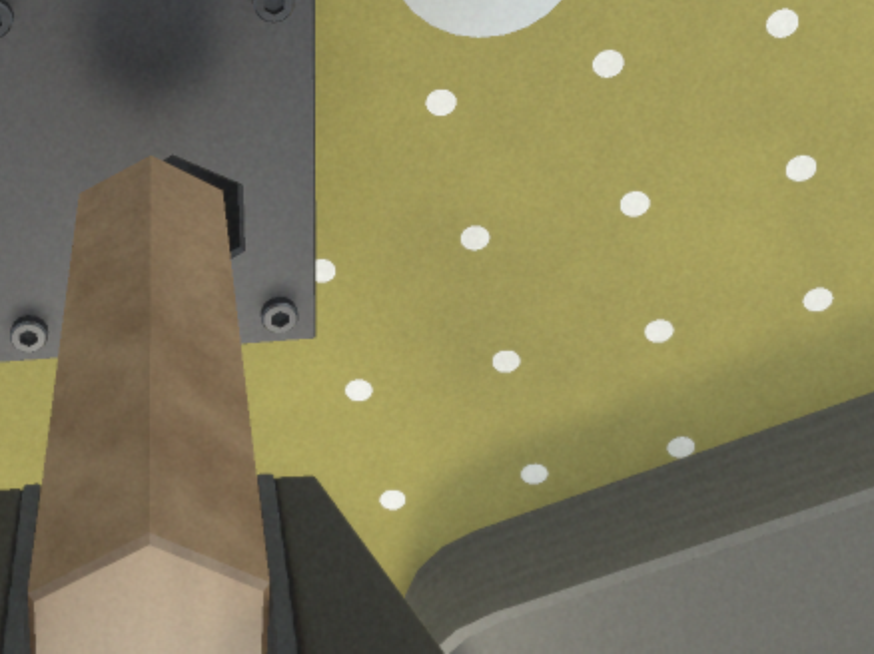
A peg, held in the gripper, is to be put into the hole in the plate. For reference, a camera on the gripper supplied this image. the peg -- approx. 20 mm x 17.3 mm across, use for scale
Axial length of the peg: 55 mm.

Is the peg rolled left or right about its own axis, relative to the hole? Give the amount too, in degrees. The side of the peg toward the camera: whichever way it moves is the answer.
3° right
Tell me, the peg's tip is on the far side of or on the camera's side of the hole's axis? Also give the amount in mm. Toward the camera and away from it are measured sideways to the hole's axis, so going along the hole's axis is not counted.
9 mm to the camera's side
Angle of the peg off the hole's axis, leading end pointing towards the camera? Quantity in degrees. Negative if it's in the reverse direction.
-2
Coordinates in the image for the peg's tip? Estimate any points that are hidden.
(151, 226)
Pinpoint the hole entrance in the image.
(176, 223)
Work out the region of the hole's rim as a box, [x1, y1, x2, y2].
[110, 162, 240, 280]
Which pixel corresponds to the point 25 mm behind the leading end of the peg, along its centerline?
(150, 364)
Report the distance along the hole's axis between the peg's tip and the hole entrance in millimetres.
14 mm
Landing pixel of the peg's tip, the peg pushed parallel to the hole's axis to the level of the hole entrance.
(150, 165)
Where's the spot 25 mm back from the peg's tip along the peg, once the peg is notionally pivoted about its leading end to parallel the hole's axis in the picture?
(151, 373)
